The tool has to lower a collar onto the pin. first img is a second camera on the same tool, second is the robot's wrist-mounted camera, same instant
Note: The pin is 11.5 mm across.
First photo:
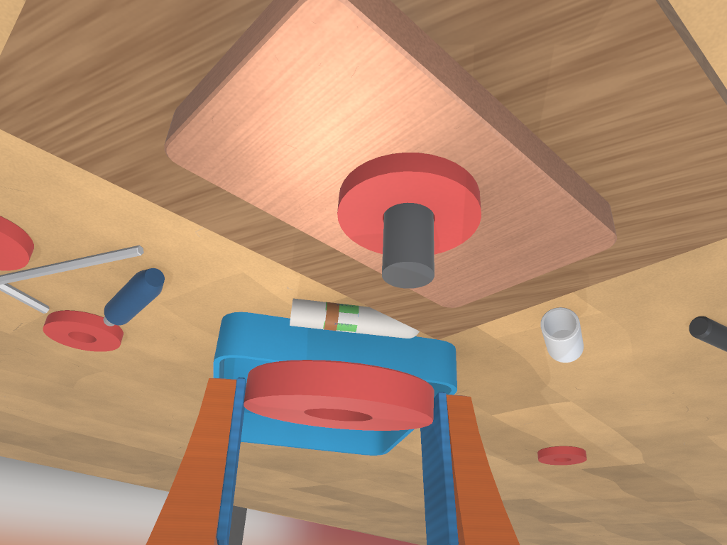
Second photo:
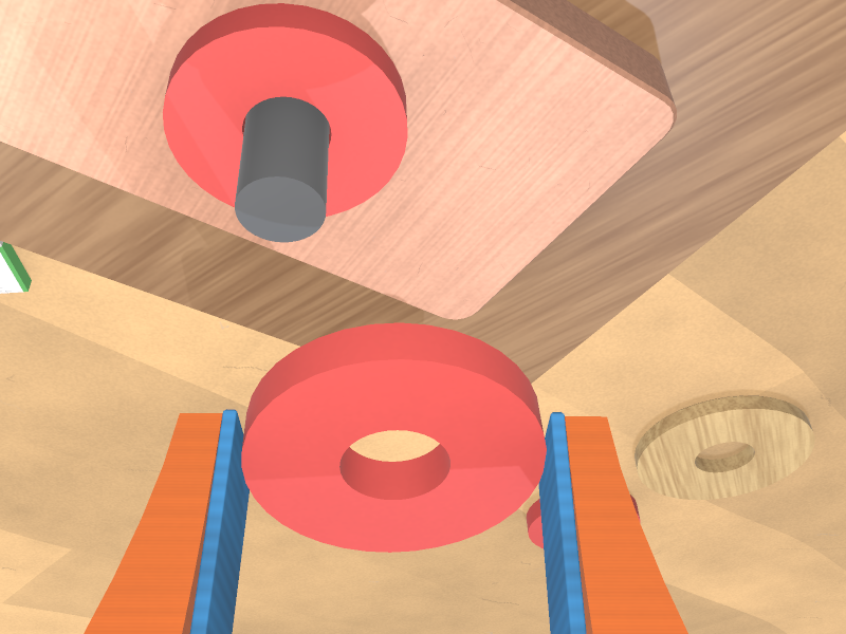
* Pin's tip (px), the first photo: [408, 275]
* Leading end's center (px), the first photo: [341, 384]
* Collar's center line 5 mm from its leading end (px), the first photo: [338, 412]
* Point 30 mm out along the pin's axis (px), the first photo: [406, 410]
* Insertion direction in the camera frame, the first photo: [0.05, -0.86, 0.51]
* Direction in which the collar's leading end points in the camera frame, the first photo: [0.08, -0.92, 0.39]
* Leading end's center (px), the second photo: [394, 428]
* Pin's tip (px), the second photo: [280, 210]
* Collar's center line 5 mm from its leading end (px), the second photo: [395, 462]
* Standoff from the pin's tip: 28.7 mm
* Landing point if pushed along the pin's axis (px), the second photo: [390, 246]
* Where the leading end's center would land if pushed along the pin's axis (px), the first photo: [350, 250]
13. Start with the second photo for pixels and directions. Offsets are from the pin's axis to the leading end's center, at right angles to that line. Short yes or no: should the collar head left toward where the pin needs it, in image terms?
Yes
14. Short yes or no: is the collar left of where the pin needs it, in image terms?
No
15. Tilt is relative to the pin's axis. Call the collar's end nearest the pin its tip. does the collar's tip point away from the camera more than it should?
yes
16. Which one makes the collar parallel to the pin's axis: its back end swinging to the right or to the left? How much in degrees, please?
0°
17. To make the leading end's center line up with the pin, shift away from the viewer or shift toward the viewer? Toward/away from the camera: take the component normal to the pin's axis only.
Toward
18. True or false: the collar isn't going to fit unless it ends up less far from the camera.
True
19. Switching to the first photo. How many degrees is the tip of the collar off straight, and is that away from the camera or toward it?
8°, toward the camera
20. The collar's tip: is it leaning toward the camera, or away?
toward
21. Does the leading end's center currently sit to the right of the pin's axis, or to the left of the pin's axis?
Left
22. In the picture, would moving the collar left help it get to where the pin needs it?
No
